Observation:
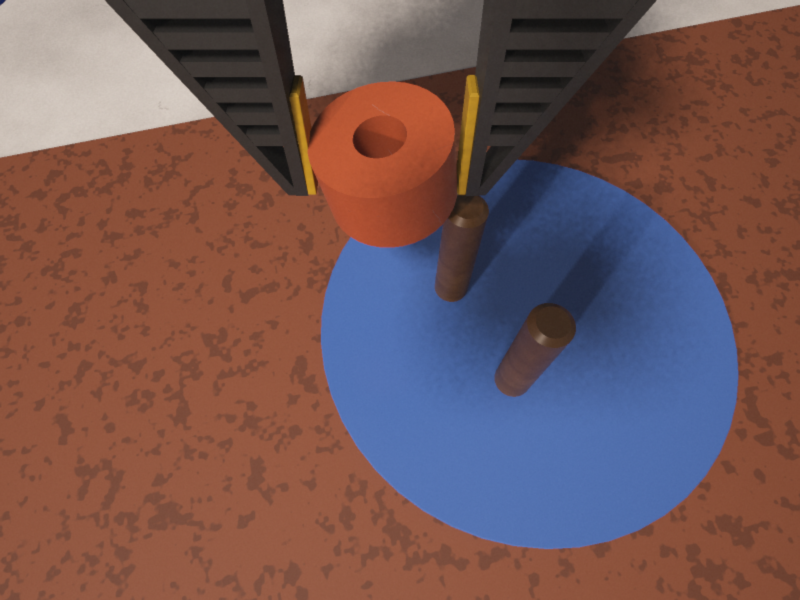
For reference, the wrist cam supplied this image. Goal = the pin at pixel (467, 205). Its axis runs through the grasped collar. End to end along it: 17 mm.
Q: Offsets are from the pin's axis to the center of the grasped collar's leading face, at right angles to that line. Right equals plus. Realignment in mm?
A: 16.4 mm
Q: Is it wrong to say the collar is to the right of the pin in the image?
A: Yes
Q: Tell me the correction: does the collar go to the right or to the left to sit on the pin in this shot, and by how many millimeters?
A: To the right, 16.4 millimeters
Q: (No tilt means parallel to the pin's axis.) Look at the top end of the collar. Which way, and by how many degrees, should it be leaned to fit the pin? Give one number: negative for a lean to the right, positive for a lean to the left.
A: -7.6°
